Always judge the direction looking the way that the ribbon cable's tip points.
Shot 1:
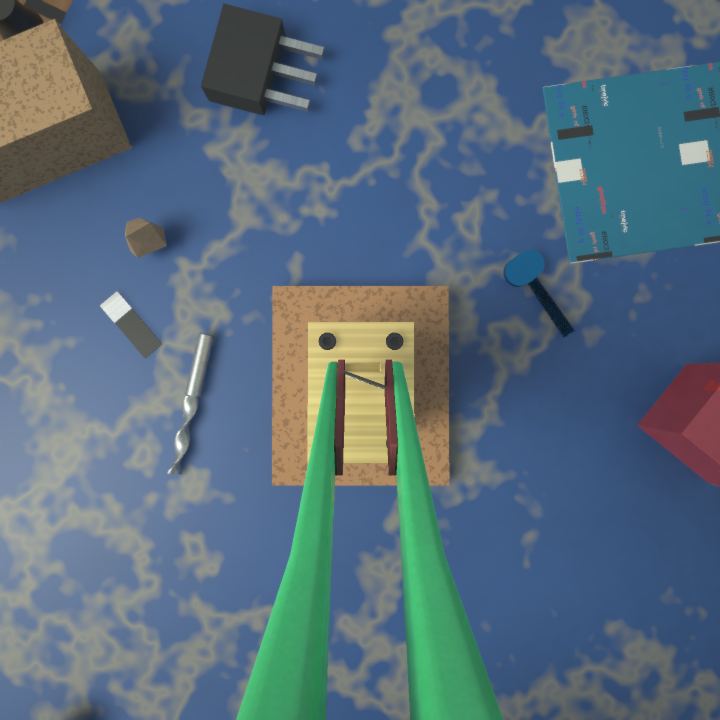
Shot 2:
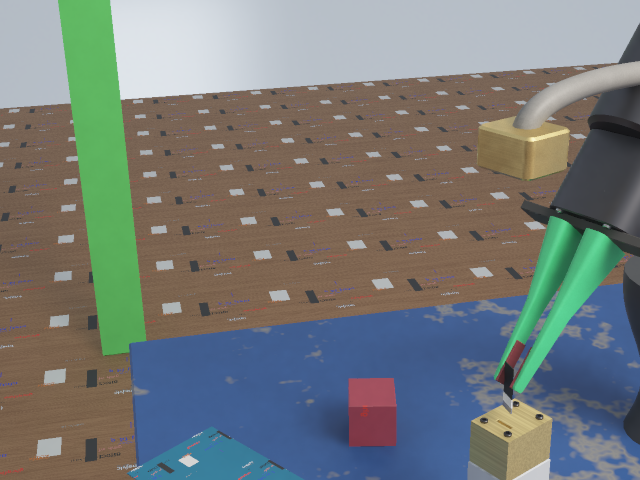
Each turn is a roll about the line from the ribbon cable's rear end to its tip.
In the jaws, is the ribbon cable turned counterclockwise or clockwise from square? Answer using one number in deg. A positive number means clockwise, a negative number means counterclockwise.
+20
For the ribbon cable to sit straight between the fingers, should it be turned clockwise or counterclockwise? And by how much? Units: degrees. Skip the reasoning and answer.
Counterclockwise, 20°
